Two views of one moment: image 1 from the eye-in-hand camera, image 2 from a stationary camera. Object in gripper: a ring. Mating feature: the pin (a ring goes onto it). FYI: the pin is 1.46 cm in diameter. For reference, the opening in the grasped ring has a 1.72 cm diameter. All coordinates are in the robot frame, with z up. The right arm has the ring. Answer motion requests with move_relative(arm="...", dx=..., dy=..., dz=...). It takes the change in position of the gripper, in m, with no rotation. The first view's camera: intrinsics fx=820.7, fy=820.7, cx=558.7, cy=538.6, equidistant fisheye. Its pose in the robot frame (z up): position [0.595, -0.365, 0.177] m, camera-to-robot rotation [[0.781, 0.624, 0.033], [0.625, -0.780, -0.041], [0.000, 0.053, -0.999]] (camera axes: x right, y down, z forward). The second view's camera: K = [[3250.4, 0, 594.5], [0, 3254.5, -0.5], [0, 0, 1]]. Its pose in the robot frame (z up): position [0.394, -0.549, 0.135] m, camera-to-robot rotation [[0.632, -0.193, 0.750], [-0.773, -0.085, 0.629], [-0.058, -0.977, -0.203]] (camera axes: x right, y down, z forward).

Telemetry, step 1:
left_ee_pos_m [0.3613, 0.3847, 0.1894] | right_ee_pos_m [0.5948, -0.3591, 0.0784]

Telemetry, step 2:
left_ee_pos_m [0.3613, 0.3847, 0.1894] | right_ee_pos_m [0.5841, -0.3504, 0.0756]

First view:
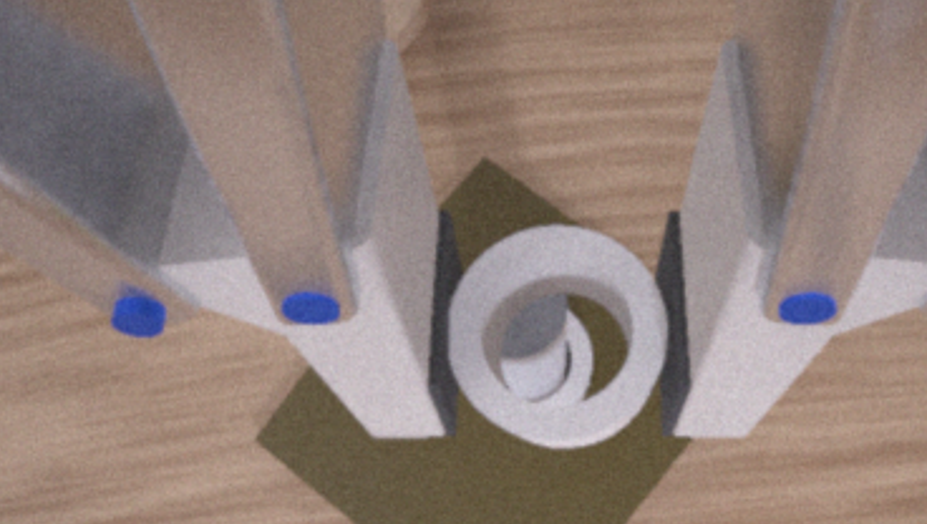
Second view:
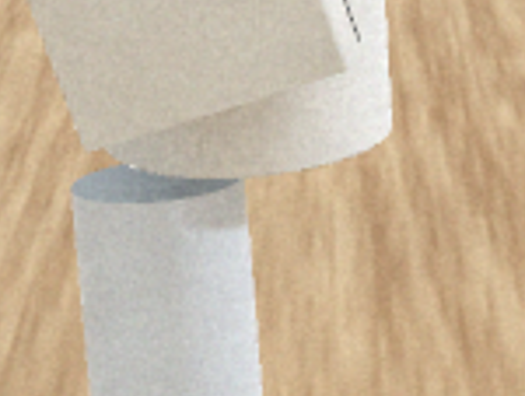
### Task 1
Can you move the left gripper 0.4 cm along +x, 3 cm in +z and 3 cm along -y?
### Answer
move_relative(arm="left", dx=0.0040, dy=-0.0300, dz=0.0300)

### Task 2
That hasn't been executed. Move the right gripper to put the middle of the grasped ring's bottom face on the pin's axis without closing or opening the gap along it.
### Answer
move_relative(arm="right", dx=-0.0098, dy=0.0013, dz=0.0000)
